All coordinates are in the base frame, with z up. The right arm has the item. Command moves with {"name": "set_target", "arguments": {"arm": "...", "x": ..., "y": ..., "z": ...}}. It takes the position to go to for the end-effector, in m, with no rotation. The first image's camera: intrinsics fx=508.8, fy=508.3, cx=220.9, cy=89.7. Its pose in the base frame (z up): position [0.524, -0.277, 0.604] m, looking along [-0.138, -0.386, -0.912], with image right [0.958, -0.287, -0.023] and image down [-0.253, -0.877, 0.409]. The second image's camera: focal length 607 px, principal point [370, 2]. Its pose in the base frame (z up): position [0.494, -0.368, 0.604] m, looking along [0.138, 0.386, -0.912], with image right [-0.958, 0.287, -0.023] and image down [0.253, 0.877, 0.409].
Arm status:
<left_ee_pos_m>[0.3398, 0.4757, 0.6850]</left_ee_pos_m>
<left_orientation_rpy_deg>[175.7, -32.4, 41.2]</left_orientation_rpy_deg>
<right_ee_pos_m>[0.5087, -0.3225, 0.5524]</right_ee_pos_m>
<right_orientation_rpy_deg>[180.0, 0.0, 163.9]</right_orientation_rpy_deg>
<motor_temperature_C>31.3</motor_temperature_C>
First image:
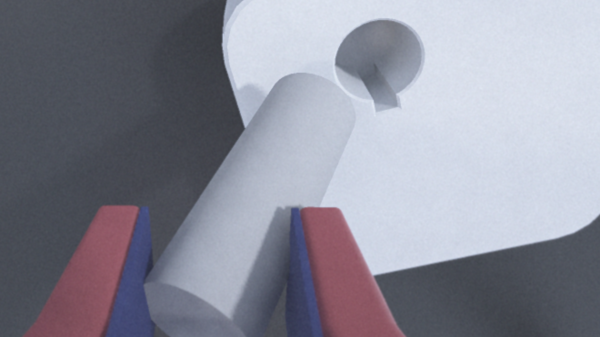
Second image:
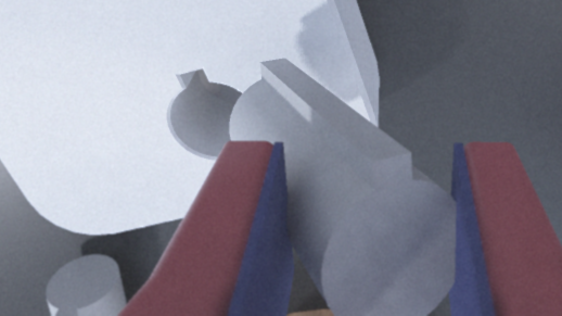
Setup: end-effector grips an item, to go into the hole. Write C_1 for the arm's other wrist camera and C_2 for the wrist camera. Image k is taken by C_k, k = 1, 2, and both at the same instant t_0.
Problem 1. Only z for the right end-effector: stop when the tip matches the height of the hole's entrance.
{"name": "set_target", "arguments": {"arm": "right", "x": 0.5087, "y": -0.3225, "z": 0.5444}}

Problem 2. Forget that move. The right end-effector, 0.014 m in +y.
{"name": "set_target", "arguments": {"arm": "right", "x": 0.5087, "y": -0.3085, "z": 0.5524}}
